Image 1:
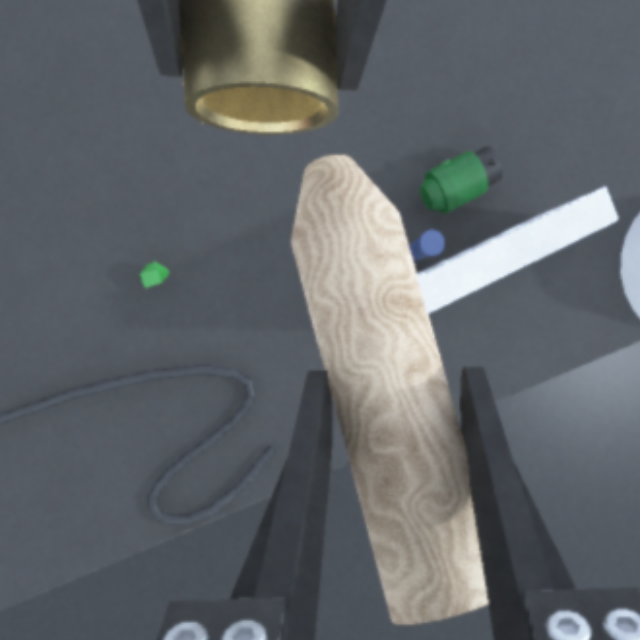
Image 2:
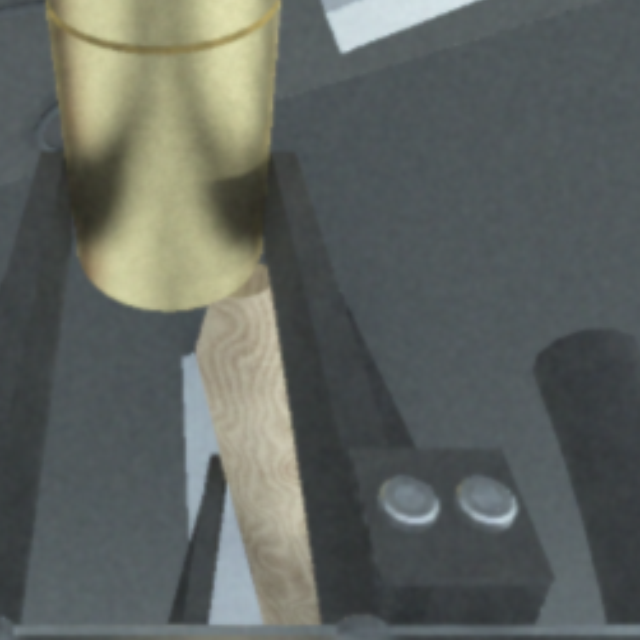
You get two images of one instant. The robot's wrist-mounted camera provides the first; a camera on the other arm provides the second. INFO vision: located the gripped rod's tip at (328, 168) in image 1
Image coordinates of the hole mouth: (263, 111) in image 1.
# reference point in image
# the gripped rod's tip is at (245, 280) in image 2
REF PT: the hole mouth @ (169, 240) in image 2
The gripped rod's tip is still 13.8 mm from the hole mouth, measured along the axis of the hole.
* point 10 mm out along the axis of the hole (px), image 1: (265, 151)
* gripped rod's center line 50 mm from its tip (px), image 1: (377, 345)
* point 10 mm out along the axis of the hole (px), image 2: (170, 272)
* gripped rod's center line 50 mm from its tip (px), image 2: (279, 446)
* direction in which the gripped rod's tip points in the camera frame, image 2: [-0.22, -0.87, -0.45]
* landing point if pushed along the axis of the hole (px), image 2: (247, 236)
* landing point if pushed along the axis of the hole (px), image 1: (326, 115)

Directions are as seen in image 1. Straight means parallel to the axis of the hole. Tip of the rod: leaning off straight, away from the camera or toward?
Away

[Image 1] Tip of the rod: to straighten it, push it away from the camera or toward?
Toward

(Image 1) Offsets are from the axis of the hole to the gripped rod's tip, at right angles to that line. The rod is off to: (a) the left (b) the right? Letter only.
b

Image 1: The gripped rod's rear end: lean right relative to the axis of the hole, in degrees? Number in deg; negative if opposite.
12
